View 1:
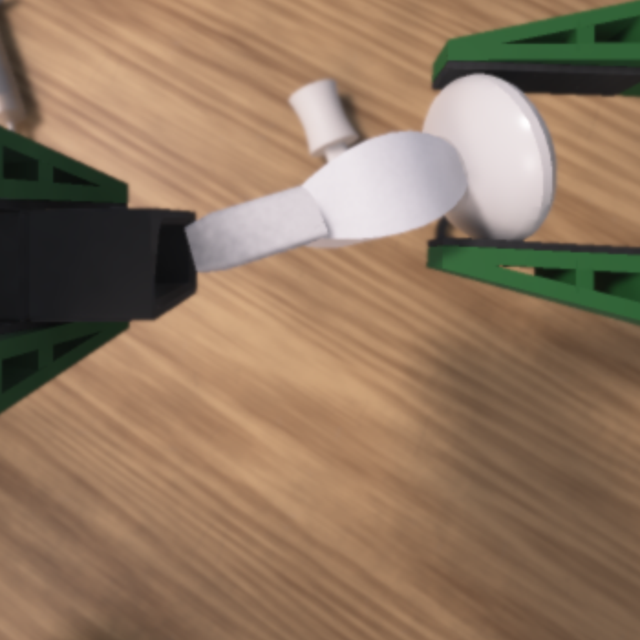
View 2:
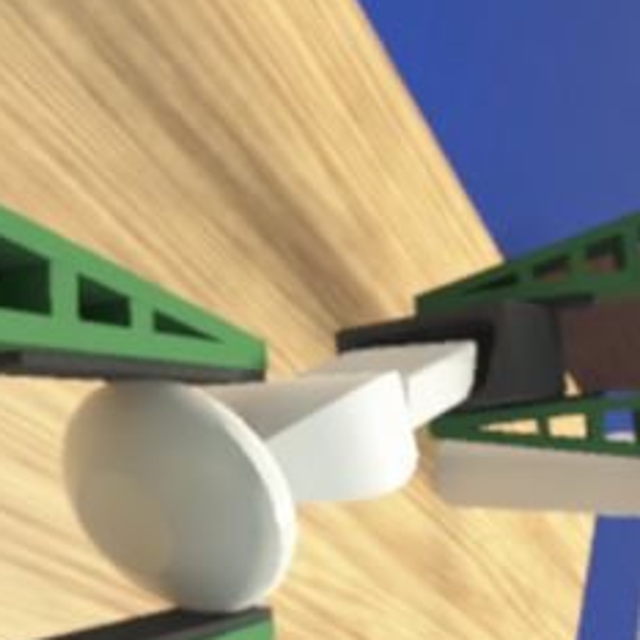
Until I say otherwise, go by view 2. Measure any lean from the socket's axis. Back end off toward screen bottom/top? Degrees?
Toward screen bottom, 18°
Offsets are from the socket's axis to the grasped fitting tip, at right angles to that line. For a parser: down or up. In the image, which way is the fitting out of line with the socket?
down
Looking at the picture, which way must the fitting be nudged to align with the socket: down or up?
Up
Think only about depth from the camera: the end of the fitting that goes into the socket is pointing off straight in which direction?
Toward the camera
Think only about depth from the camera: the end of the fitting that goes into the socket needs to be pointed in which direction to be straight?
Away from the camera
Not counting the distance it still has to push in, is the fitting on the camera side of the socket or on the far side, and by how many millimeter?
On the camera side, 3.1 mm.
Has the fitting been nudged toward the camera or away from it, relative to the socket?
Toward it
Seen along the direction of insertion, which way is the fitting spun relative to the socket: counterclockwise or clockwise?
It's spun clockwise.
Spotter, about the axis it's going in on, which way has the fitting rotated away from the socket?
Clockwise
